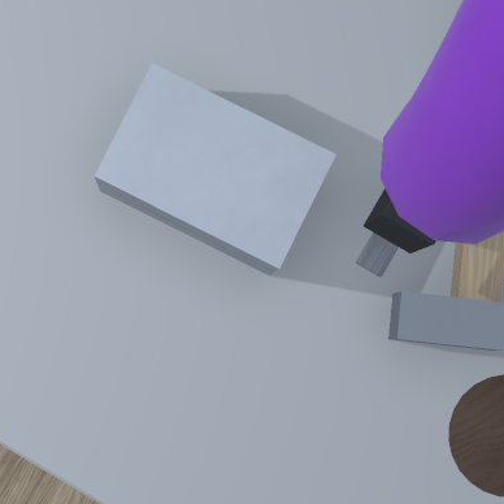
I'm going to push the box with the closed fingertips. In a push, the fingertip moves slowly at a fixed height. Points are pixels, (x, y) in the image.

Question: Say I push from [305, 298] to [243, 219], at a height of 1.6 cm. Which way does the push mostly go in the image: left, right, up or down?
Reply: up

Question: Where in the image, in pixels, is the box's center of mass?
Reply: [212, 173]

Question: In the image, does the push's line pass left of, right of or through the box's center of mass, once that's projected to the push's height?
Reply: Through it

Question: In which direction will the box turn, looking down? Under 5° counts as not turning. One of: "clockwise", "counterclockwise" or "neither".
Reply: neither
